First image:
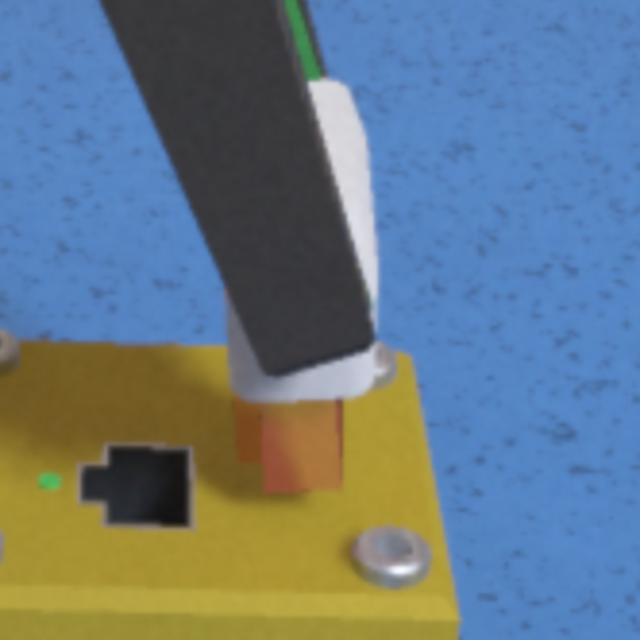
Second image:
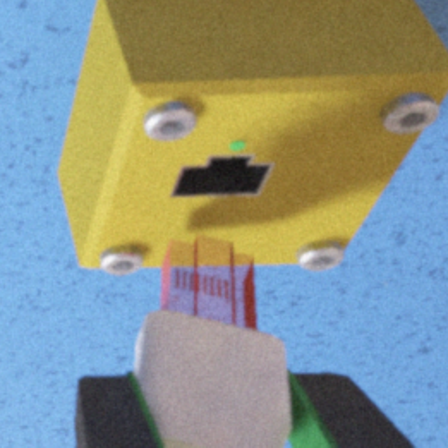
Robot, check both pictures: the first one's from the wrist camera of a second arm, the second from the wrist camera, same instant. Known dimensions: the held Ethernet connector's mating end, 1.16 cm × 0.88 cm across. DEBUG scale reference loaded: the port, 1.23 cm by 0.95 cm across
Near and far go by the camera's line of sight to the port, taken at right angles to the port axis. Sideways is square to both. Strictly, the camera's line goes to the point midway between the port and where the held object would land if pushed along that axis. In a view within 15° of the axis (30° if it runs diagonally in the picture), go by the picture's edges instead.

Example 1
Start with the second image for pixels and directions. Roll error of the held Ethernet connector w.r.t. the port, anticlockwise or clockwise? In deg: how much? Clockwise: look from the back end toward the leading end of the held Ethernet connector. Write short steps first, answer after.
Across its leading end, its midline runs from [166, 250] to [247, 268]
Matched to the port, that would run from [166, 250] to [247, 268]
So it's rolled about 0°
=> 0°
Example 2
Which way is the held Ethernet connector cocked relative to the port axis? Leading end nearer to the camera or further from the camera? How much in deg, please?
12° further
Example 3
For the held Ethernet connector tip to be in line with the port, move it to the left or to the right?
right
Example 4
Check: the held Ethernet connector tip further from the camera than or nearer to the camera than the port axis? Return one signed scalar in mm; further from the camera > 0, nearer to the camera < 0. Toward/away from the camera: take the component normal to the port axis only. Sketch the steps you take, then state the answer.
The second image: leading end at [206, 259], port at [220, 180]
The first image: leading end at [300, 440], port at [148, 486]
Let g be the gap along the axis, d the offset away from the second image's camera, and s the offset to the right in the second image
s ≈ -5.7 mm
In the second image it looks 10.8 mm out along the axis: 0.84 g + 0.54 d + 0.01 s = 10.8
In the first image it looks 12.9 mm across the axis (right is positive): 0.91 d - 0.43 s = 12.9
Solving: g = 5.5 mm, d = 11.5 mm
=> 11.5
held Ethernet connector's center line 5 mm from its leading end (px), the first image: [299, 402]
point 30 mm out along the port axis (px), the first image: [161, 169]
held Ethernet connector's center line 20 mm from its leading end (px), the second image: [207, 373]
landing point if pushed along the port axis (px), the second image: [195, 228]
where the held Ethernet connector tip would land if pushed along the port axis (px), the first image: [295, 493]
